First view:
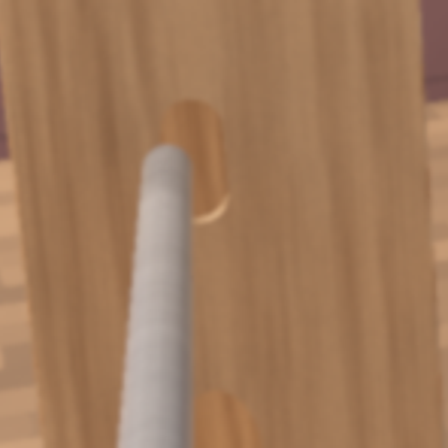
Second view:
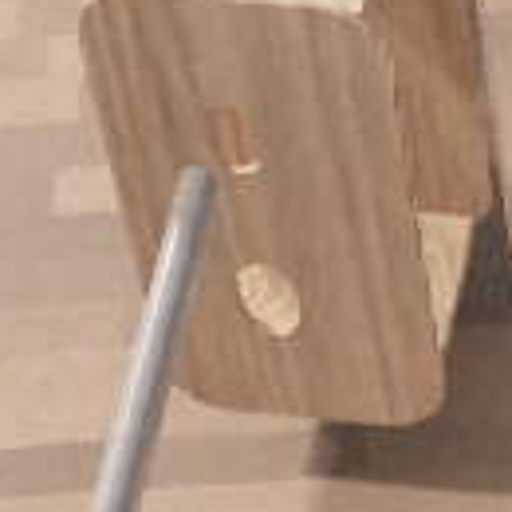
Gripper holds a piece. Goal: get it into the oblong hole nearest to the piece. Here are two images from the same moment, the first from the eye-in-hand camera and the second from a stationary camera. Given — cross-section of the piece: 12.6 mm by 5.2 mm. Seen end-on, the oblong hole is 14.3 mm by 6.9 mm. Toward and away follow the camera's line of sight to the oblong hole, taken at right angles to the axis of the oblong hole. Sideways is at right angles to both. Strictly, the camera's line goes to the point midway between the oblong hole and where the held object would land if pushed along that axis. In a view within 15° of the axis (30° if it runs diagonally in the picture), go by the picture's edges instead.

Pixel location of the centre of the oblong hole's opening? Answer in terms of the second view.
(232, 139)
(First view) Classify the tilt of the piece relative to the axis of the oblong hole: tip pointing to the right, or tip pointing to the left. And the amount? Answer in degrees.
Left, 1°
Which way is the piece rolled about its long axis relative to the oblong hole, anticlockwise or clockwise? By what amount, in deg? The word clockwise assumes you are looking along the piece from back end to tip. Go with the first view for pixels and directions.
Clockwise, 9°
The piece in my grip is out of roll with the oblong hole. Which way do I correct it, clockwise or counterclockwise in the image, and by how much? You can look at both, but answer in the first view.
Counterclockwise, by 9°.
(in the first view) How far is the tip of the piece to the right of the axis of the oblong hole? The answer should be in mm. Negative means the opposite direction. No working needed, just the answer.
-3
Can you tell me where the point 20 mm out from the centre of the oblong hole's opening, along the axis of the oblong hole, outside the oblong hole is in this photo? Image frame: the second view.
(203, 240)
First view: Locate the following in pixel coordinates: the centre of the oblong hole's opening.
(194, 161)
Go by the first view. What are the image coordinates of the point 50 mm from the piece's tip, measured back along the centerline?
(156, 411)
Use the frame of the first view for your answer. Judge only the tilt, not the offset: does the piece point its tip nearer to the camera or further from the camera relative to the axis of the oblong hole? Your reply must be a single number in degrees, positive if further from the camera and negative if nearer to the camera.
1
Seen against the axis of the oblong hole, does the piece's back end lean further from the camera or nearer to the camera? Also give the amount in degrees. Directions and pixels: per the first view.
Nearer, 1°
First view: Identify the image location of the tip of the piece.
(165, 203)
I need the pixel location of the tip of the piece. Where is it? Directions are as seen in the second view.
(198, 196)
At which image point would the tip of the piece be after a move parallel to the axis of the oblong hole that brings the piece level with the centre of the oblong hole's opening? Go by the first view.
(169, 168)
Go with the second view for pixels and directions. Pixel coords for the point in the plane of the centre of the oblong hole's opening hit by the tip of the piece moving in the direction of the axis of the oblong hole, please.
(215, 141)
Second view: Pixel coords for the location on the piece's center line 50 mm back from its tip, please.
(129, 456)
